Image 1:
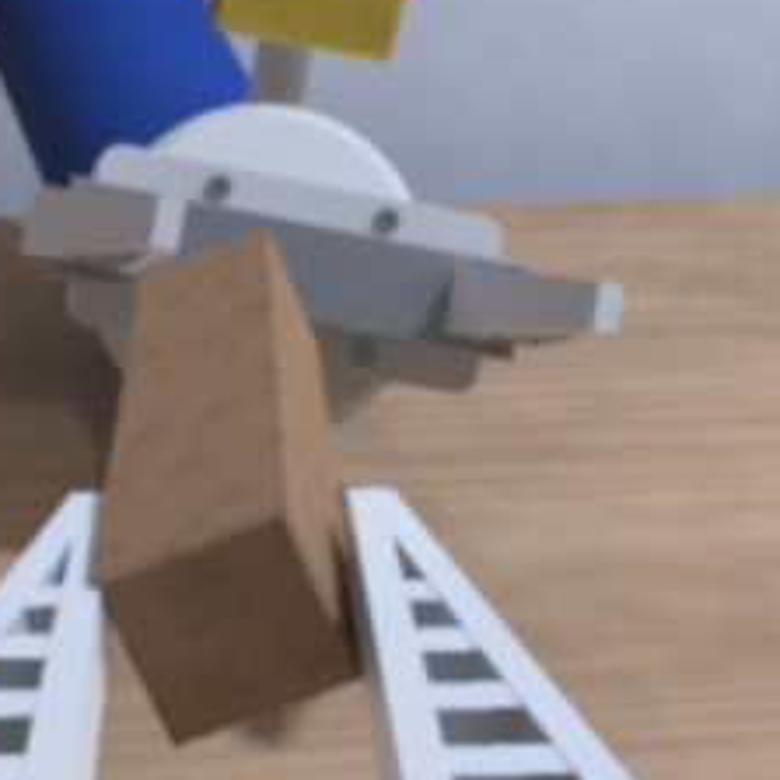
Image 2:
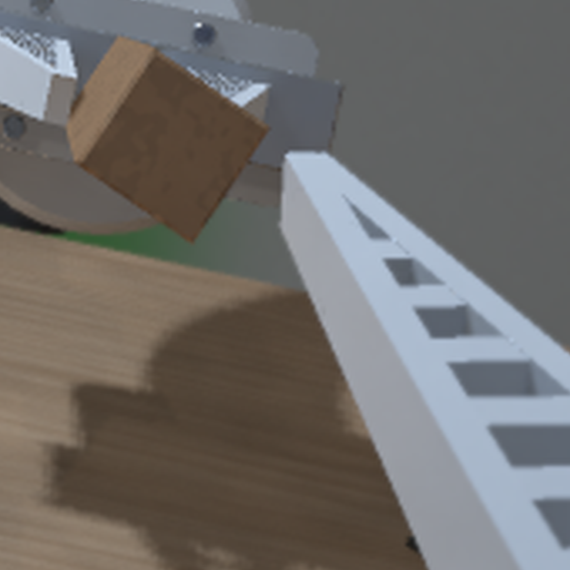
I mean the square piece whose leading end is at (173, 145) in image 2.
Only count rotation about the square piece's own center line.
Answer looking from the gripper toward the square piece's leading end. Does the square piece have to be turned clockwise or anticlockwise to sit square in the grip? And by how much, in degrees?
clockwise, 22.0°
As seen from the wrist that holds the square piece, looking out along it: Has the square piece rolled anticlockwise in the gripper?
yes
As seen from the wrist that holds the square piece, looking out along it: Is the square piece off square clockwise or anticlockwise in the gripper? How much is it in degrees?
anticlockwise, 22.0°
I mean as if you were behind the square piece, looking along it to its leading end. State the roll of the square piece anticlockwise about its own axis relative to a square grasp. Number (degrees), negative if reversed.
22.0
